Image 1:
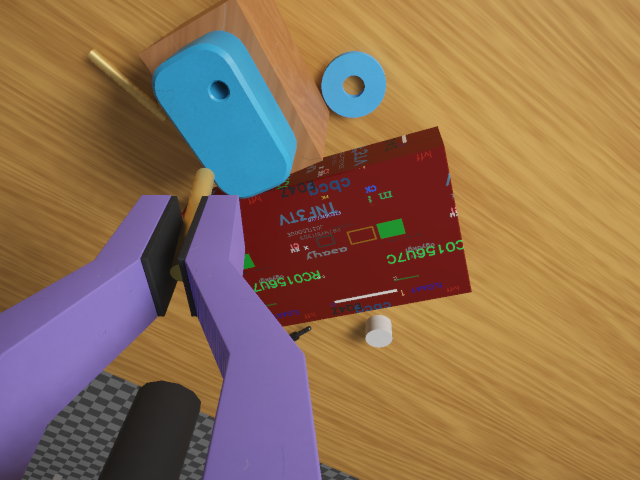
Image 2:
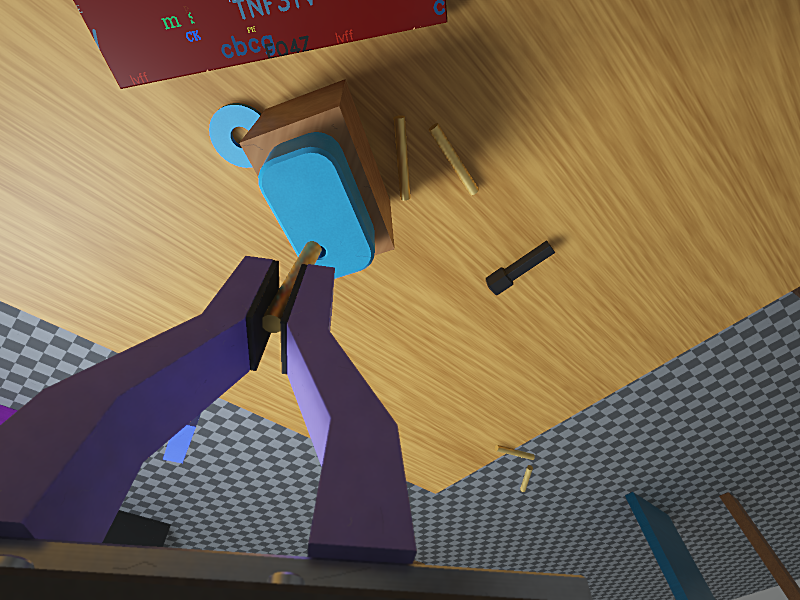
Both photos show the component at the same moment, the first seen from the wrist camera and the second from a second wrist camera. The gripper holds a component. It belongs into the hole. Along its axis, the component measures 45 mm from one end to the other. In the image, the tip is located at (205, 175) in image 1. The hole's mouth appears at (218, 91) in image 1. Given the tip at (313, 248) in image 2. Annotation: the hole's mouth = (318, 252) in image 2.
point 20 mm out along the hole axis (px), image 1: (202, 112)
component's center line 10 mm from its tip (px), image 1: (201, 193)
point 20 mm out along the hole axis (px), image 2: (313, 279)
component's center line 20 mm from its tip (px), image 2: (297, 277)
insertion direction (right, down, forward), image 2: [-0.07, -0.61, 0.79]
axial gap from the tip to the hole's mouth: 27 mm
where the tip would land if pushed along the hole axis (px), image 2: (320, 214)
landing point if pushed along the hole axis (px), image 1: (225, 140)
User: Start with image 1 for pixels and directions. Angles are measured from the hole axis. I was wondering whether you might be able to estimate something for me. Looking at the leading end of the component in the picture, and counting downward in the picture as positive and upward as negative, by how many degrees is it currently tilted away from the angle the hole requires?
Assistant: -3°
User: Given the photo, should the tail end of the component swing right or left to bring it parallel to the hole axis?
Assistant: left
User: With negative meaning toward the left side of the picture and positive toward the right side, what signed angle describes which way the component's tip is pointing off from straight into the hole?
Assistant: -8°
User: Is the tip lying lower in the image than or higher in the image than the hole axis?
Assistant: lower
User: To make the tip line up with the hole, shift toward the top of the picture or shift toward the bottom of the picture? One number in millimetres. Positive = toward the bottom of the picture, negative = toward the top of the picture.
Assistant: -18
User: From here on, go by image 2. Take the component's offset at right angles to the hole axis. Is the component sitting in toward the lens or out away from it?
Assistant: in
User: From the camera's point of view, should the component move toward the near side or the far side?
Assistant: Toward the far side.
